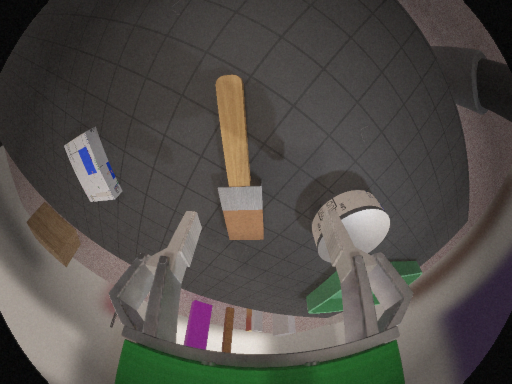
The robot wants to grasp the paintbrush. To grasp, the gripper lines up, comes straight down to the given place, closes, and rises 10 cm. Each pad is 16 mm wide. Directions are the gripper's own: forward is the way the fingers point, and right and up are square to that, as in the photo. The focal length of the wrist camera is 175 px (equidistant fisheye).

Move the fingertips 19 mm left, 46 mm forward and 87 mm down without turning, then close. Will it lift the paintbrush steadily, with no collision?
No.

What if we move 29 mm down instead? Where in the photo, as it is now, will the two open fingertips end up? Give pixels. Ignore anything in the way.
(207, 245) and (314, 244)

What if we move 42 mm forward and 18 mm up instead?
(209, 169) and (312, 168)
